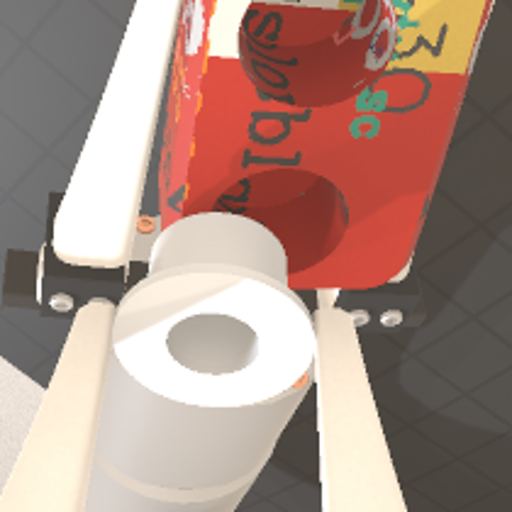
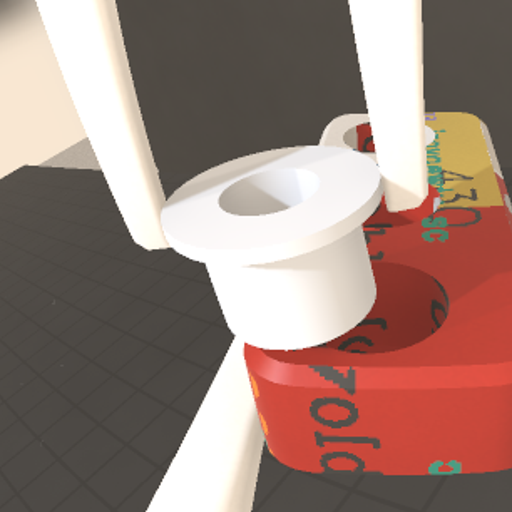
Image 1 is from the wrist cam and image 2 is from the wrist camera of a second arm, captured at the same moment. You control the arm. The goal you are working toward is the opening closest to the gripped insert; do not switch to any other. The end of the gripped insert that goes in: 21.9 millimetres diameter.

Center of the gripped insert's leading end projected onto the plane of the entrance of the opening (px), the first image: (216, 247)
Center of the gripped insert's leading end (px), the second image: (300, 300)
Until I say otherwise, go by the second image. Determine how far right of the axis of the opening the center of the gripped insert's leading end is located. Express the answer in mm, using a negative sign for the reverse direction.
-10.3
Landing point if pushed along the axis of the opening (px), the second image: (303, 323)
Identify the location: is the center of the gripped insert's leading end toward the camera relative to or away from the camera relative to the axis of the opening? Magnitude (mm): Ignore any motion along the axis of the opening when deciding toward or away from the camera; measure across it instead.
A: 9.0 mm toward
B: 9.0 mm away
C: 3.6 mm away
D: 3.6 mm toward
D
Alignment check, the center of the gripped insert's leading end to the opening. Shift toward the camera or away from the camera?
Away
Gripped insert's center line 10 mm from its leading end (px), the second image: (282, 242)
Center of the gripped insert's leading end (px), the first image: (218, 264)
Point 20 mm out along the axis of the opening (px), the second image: (363, 187)
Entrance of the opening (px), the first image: (278, 225)
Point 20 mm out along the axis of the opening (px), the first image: (297, 312)
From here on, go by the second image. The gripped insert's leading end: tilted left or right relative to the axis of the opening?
Right
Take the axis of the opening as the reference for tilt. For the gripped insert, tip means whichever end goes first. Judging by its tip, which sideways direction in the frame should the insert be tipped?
Left
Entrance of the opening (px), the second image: (371, 303)
